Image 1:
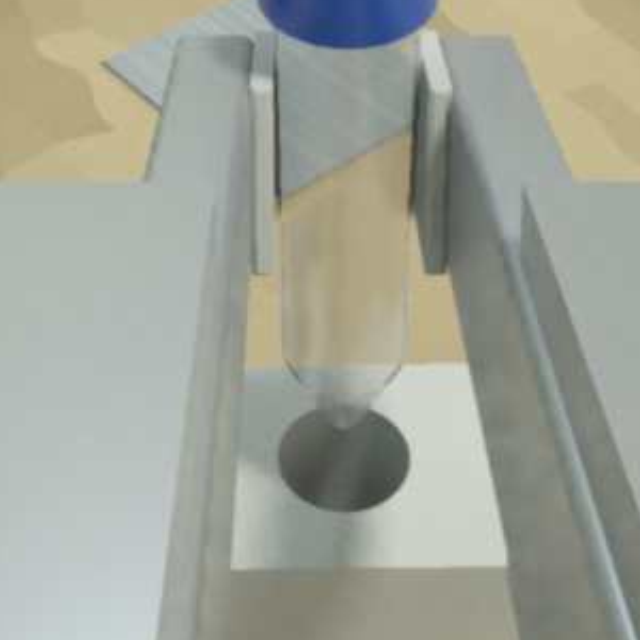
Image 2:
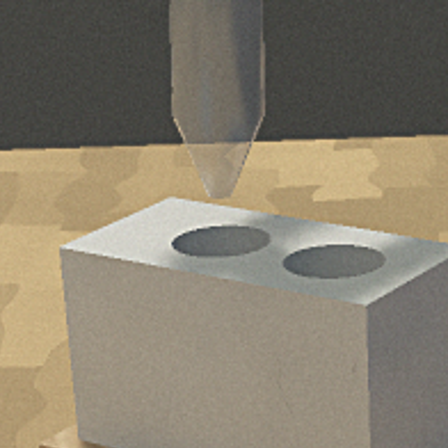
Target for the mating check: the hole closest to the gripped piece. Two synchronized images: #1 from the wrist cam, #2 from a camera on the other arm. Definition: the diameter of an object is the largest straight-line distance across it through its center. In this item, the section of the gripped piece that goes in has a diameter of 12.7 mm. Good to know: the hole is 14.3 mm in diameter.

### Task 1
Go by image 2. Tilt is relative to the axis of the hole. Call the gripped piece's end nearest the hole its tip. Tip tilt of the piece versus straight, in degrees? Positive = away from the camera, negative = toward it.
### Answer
-2°

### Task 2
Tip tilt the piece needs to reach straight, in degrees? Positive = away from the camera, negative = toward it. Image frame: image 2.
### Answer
+2°

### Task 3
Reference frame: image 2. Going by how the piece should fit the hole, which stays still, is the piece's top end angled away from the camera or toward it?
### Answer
The top end is angled 2 degrees away from the camera.

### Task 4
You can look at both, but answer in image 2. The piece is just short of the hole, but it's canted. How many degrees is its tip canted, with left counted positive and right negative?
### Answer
+3°

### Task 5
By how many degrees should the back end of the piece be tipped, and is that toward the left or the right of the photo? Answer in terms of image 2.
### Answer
3°, toward the left.
